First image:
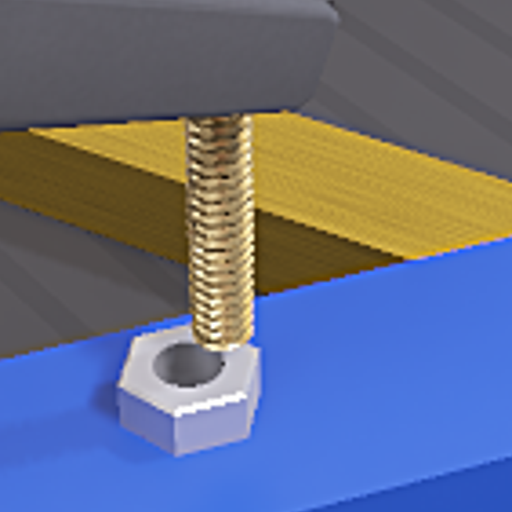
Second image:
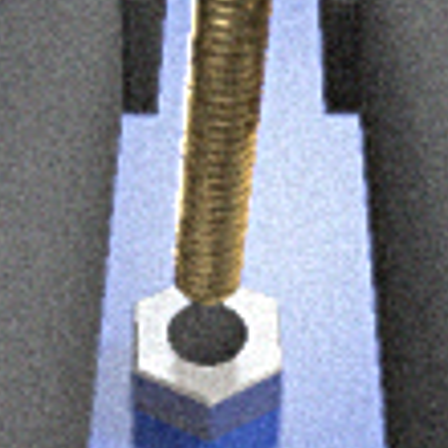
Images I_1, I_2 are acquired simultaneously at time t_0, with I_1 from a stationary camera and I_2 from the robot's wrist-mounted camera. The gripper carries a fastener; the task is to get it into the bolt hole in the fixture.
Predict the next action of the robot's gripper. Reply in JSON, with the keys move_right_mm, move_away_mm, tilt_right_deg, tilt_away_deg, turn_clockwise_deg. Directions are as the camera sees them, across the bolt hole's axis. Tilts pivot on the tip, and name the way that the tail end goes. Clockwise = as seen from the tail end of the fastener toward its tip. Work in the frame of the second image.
{"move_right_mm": 0.1, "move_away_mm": -3.4, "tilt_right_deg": -3, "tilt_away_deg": 0, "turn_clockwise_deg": 0}
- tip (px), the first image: [222, 332]
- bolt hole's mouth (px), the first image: [188, 364]
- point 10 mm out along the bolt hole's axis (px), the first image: [184, 278]
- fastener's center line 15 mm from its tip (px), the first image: [219, 204]
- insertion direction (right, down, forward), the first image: [0.03, 0.70, 0.72]
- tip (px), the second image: [206, 279]
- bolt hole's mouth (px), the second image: [207, 333]
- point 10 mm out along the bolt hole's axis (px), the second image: [208, 255]
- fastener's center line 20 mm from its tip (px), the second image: [222, 114]
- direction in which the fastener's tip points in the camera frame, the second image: [-0.06, 0.70, 0.71]
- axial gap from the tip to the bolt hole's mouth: 2.8 mm
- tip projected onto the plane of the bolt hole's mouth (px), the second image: [206, 300]
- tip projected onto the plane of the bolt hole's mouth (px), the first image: [222, 356]

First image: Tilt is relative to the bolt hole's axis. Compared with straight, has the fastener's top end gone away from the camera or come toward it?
Toward

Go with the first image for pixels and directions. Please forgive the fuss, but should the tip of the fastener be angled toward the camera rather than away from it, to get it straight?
Yes
